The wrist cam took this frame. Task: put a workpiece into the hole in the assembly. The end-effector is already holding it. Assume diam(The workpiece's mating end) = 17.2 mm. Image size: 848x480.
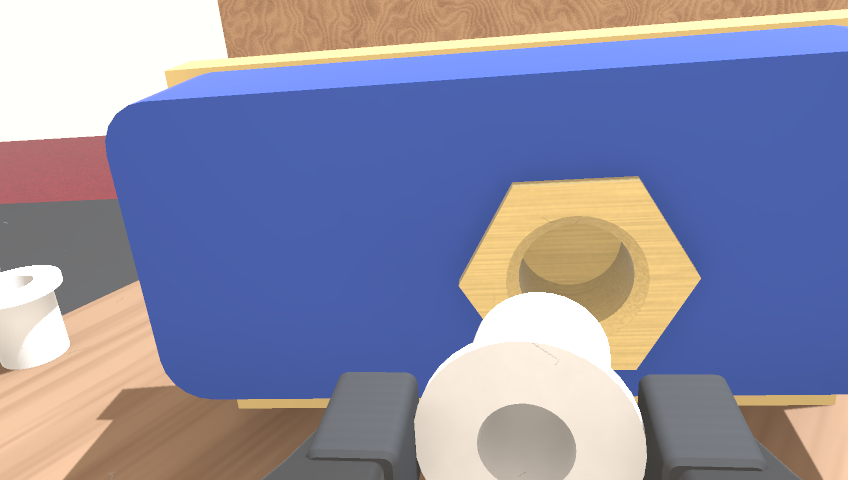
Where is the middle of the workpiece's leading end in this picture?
(540, 355)
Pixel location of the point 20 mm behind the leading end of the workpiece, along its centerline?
(526, 442)
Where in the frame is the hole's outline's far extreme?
(582, 332)
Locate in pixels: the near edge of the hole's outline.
(571, 228)
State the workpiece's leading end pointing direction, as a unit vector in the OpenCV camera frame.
[0.22, -0.29, 0.93]
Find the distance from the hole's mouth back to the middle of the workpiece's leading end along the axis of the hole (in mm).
21.4 mm
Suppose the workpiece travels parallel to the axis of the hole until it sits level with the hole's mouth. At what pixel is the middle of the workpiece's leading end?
(536, 282)
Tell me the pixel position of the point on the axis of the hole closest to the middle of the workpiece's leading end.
(589, 355)
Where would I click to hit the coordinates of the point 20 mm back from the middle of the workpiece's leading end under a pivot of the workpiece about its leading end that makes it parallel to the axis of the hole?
(546, 459)
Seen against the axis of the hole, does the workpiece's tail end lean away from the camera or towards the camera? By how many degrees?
towards, 6°
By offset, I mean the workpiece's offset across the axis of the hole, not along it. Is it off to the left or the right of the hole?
left
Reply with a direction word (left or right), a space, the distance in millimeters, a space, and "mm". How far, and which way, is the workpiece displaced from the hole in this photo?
left 6.1 mm
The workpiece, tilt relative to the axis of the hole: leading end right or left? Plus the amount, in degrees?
right, 5°
